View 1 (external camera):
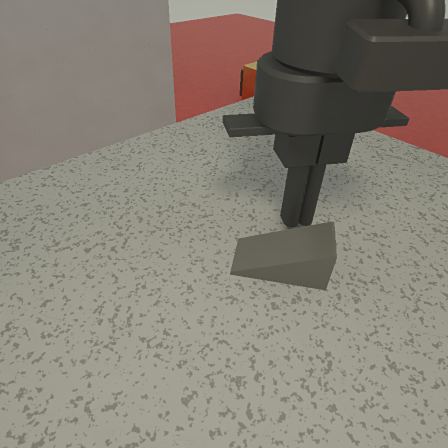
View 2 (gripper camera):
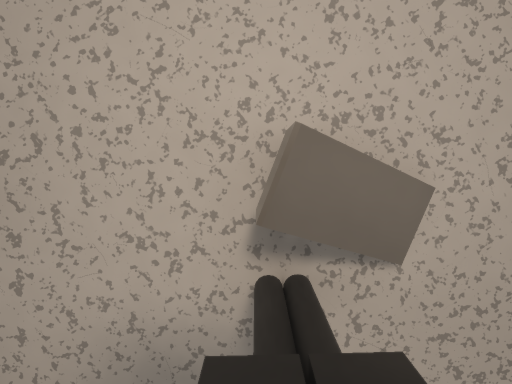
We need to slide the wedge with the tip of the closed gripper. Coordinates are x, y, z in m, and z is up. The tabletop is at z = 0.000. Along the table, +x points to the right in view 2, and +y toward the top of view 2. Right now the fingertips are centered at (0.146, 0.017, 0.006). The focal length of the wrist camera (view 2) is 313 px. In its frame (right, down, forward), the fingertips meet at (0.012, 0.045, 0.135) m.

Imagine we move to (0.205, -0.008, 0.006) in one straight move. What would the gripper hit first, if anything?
Nothing
